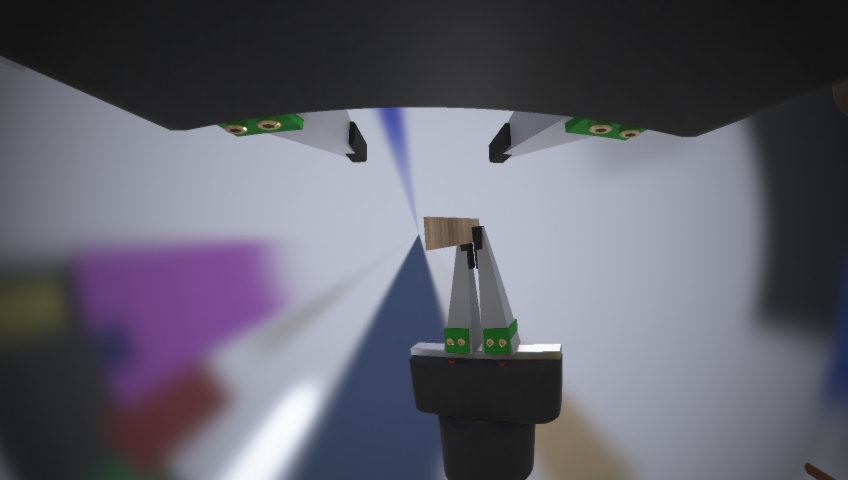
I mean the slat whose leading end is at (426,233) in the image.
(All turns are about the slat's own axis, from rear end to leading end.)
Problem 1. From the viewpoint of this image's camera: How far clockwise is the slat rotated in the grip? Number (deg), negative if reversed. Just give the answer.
3
